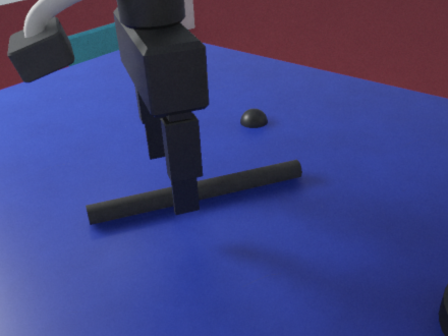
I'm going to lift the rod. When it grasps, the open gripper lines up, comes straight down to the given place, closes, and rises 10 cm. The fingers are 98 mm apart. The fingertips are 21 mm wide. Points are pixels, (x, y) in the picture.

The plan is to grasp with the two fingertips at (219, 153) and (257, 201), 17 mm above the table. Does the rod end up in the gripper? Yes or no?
No
